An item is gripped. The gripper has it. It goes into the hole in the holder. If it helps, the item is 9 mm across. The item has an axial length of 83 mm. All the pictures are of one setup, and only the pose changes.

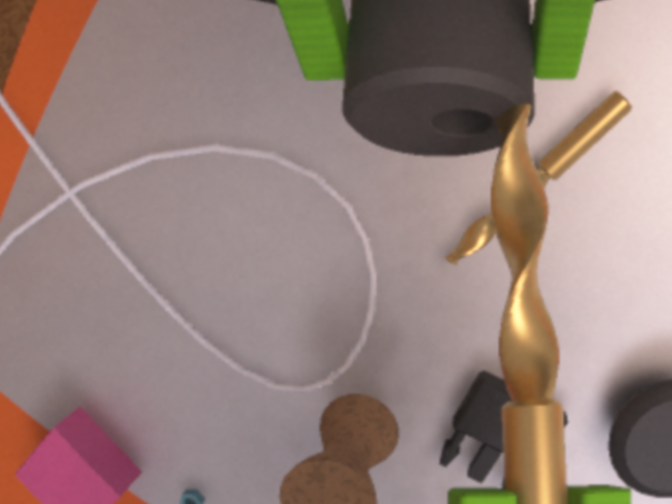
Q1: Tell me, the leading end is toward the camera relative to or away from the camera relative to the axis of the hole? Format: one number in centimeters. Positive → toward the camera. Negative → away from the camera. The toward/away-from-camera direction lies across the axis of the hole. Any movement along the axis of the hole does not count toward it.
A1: 0.4
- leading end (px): (512, 114)

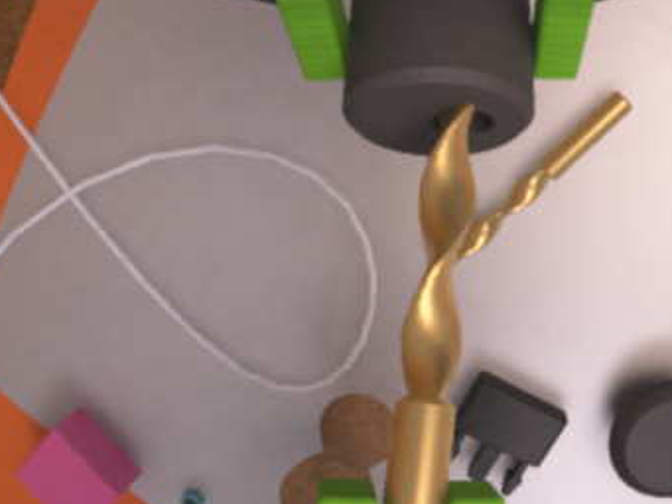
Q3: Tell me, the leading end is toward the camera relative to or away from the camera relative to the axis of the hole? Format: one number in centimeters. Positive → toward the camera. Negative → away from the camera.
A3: 0.5
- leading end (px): (457, 113)

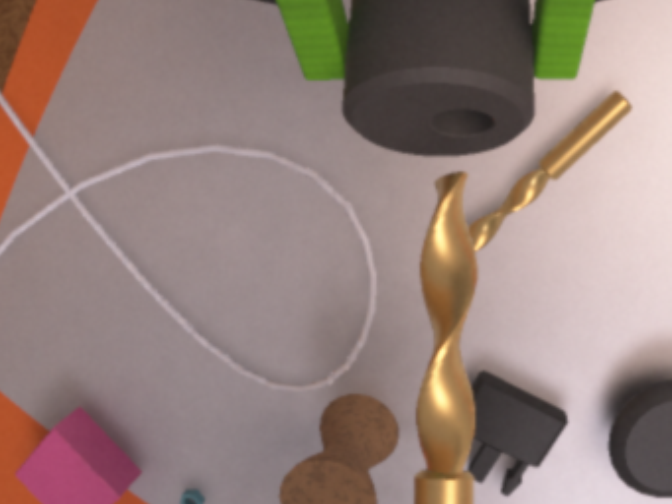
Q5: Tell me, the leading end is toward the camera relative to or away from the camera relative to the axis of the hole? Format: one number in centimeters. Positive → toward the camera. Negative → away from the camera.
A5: 0.2
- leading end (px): (450, 179)

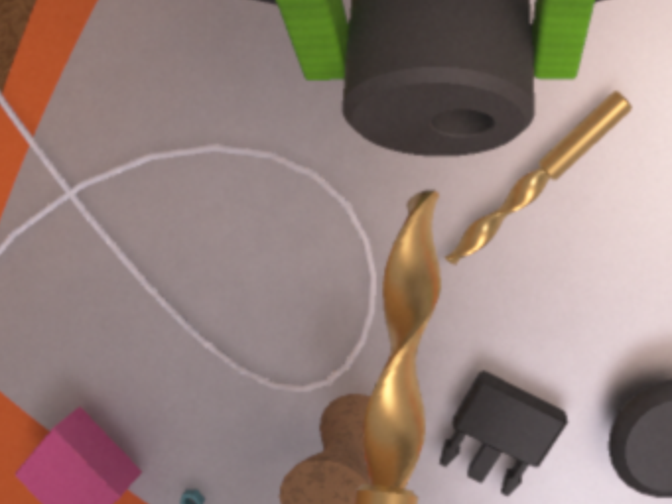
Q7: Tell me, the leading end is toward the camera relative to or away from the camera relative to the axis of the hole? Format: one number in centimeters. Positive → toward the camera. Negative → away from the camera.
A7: 0.0
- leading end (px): (422, 200)

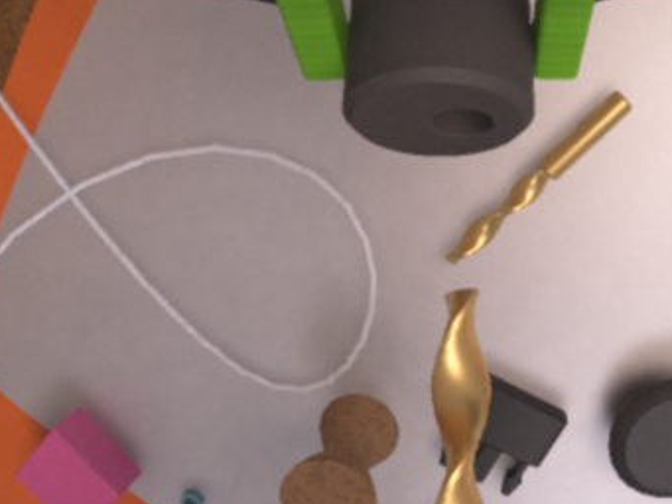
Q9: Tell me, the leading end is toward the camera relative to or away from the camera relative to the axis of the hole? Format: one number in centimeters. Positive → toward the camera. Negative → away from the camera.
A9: 0.0
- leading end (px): (461, 293)

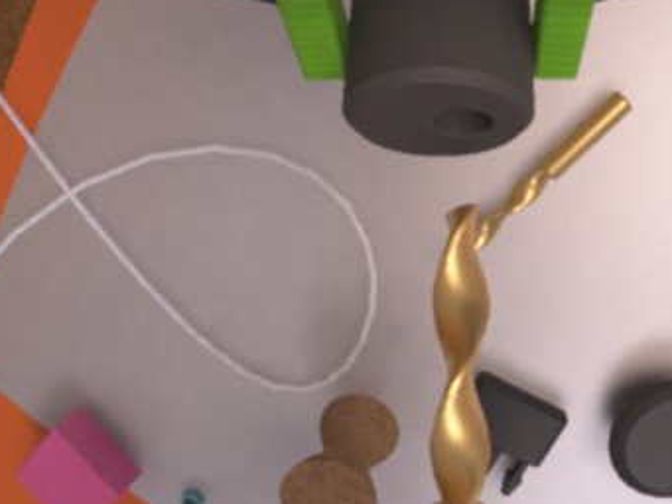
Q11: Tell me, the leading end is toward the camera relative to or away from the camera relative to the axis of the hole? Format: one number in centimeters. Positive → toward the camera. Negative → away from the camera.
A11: 0.0
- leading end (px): (462, 211)

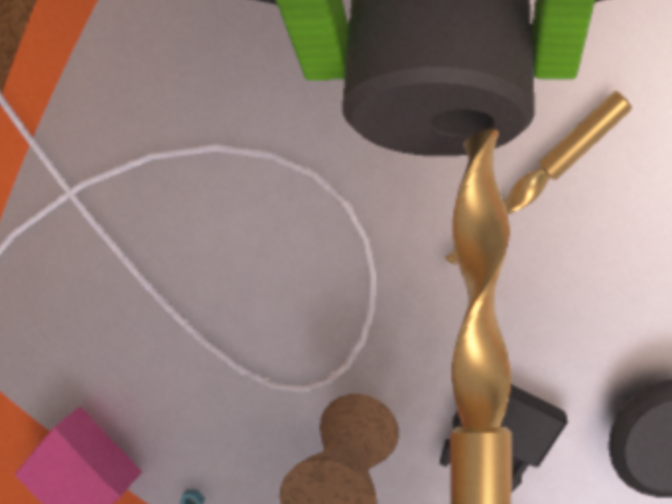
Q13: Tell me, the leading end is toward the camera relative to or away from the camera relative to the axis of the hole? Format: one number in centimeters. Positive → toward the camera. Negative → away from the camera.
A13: 0.3
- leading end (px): (480, 139)
